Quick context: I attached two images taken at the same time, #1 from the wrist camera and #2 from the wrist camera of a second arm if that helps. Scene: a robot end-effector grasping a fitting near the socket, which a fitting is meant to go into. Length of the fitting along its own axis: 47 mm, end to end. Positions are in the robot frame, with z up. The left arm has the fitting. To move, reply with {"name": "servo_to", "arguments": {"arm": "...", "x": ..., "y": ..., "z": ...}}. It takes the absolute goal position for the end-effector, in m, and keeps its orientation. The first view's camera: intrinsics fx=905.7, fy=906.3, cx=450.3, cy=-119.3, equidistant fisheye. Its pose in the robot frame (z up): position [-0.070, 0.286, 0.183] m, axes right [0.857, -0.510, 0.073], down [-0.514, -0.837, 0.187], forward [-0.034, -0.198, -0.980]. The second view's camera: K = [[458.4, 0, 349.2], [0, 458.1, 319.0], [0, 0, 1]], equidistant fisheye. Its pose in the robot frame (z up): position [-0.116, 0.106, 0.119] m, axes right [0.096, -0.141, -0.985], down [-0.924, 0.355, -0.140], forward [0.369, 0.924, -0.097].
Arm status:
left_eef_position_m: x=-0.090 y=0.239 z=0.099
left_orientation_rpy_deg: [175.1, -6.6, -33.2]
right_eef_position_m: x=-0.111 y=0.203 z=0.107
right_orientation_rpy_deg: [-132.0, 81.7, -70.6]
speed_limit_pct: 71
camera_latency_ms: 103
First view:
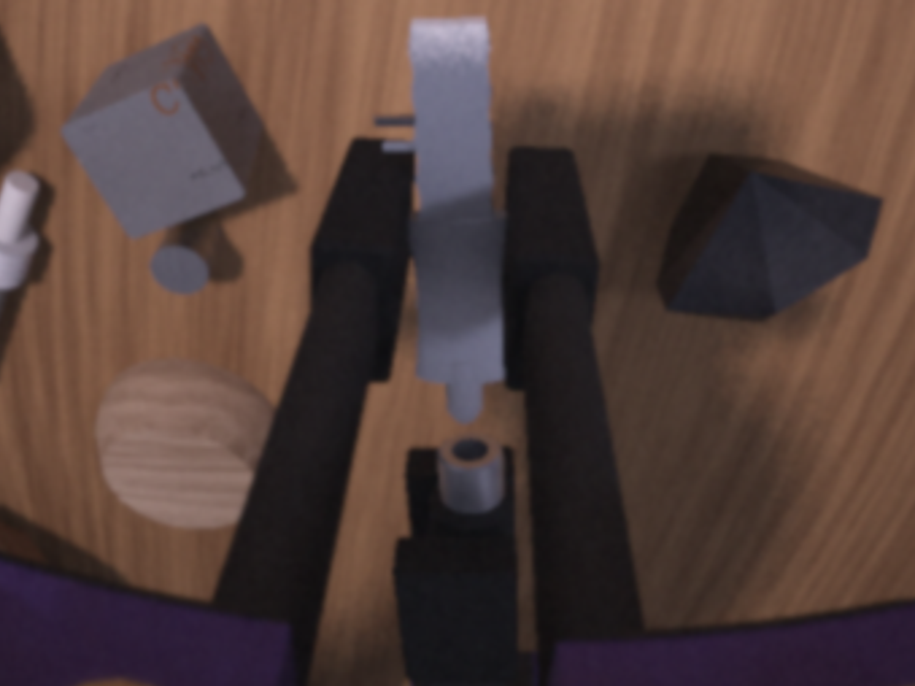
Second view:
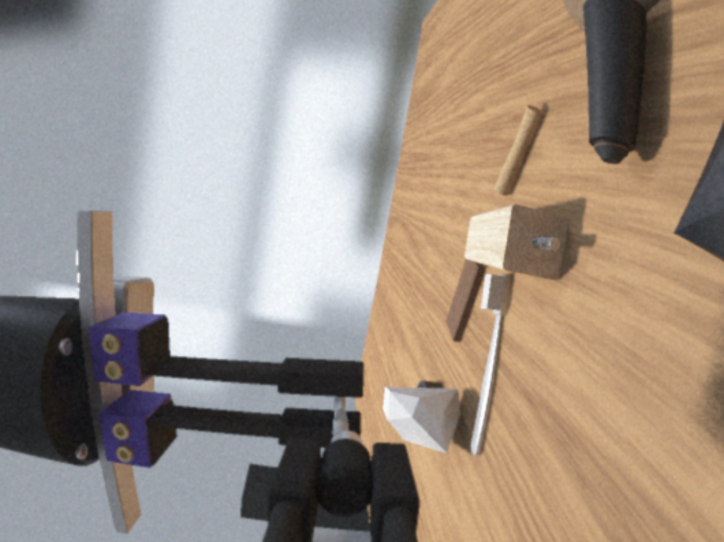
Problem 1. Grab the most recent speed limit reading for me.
71%
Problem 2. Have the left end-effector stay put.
{"name": "servo_to", "arguments": {"arm": "left", "x": -0.090, "y": 0.239, "z": 0.099}}
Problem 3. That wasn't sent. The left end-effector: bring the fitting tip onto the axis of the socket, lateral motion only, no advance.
{"name": "servo_to", "arguments": {"arm": "left", "x": -0.090, "y": 0.239, "z": 0.097}}
